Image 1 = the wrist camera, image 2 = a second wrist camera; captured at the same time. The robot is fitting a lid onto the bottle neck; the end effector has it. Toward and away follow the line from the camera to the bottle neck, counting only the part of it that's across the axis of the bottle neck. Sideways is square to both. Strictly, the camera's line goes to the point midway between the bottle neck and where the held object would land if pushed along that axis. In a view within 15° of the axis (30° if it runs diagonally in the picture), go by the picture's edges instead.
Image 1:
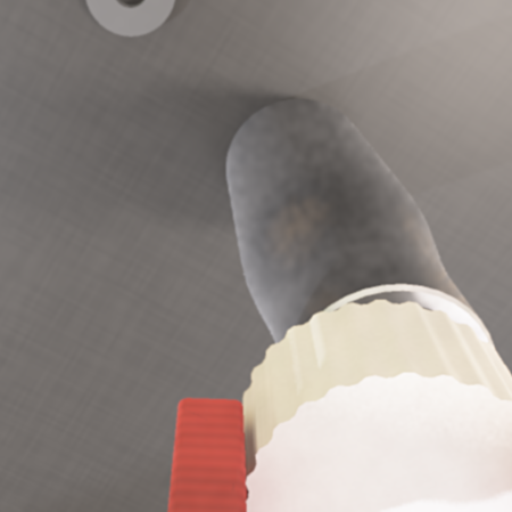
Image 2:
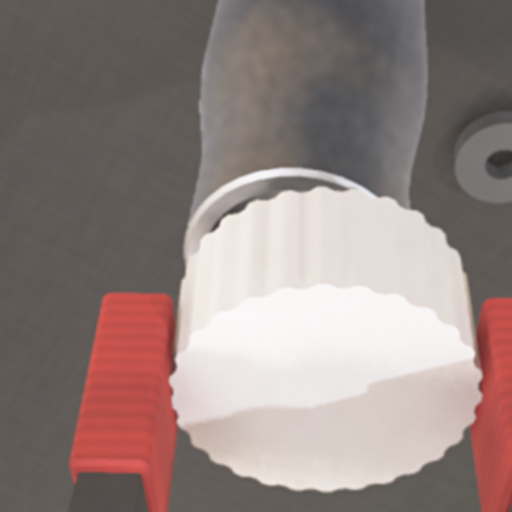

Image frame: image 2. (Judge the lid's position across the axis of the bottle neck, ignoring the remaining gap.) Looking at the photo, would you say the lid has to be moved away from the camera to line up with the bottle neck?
Yes
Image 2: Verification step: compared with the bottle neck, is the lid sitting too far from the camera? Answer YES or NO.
NO
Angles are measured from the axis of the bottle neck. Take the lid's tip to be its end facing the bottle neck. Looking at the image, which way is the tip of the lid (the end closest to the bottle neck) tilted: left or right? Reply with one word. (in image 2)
left
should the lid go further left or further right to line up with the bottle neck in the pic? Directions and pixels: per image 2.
further left
